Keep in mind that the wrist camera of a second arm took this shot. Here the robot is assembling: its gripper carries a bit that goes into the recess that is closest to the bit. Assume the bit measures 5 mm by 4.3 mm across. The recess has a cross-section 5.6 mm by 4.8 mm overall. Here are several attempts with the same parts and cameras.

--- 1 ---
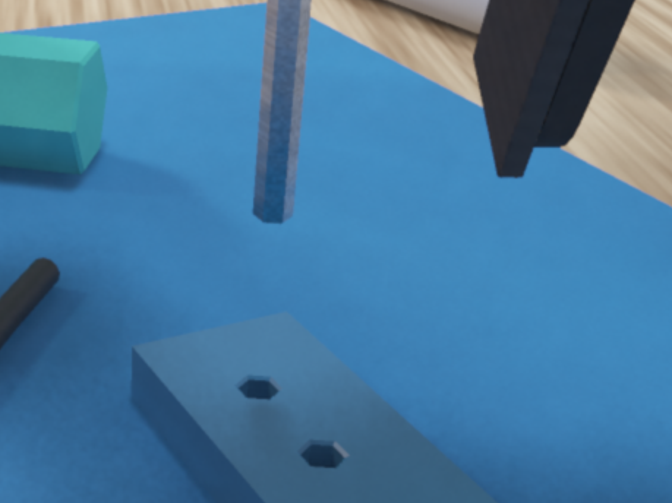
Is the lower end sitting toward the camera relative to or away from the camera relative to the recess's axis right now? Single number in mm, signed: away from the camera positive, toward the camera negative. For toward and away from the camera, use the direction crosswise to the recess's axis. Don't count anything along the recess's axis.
0.0
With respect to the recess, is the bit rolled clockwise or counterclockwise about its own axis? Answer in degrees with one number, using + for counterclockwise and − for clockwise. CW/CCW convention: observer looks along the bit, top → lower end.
0
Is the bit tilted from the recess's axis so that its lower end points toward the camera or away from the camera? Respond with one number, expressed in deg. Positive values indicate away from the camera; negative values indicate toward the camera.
0
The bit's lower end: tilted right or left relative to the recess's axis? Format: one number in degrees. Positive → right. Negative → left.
0
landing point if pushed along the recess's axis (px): (258, 387)
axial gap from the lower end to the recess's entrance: 25.4 mm

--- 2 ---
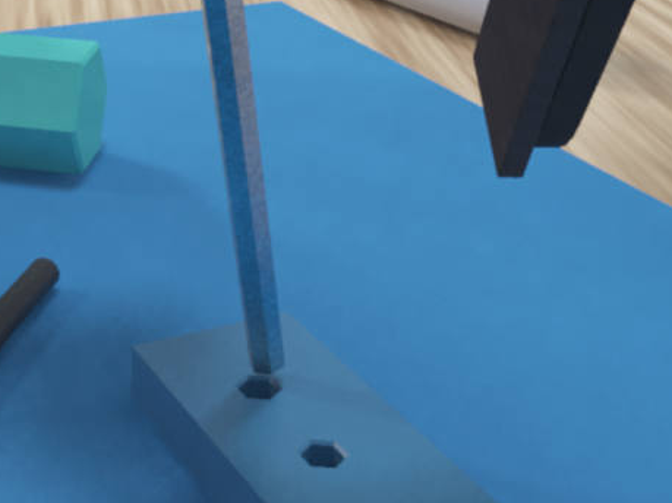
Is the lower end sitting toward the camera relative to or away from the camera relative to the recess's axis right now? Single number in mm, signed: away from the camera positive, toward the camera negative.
2.3
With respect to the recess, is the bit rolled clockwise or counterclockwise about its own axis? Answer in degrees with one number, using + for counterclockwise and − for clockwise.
-16
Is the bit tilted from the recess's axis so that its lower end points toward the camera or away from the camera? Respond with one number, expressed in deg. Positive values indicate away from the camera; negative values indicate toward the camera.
7
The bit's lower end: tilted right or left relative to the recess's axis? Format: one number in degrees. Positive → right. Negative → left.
9
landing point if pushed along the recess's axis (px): (266, 378)
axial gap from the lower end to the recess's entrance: 2.2 mm

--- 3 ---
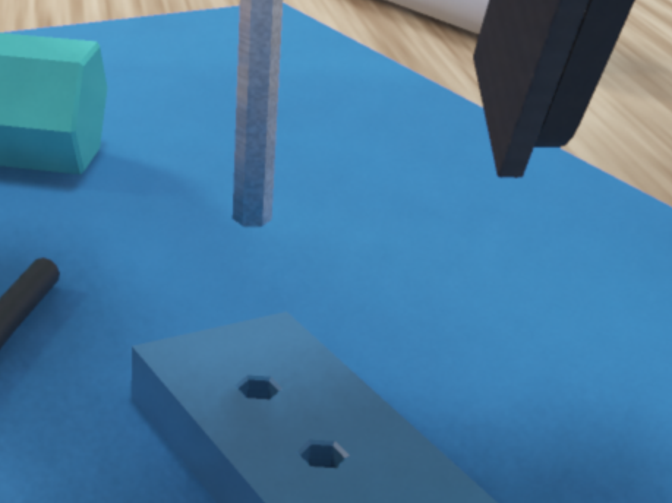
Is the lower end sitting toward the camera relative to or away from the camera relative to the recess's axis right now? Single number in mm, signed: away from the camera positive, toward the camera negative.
2.6
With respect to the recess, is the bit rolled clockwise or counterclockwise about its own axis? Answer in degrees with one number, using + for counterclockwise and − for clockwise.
2
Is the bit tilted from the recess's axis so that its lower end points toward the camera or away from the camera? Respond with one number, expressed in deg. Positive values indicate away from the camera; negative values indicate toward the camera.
-2
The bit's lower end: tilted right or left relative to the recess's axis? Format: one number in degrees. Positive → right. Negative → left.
2
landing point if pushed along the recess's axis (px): (240, 375)
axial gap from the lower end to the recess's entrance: 23.3 mm

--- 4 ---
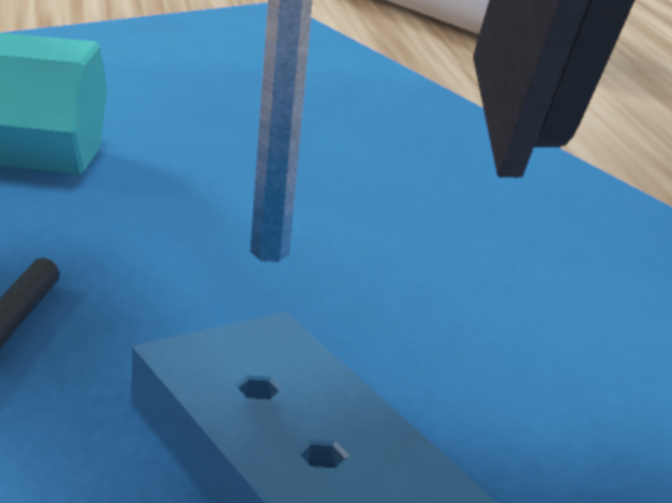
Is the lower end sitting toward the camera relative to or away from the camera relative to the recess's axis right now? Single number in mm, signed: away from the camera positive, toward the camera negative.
0.0
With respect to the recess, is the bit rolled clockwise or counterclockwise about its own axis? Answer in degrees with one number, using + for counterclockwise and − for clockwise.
0
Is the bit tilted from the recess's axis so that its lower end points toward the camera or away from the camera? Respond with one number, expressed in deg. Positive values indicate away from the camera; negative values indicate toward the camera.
0
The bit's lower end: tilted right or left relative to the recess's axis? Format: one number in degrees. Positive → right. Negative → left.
0
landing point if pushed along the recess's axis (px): (258, 387)
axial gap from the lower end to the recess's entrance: 20.1 mm
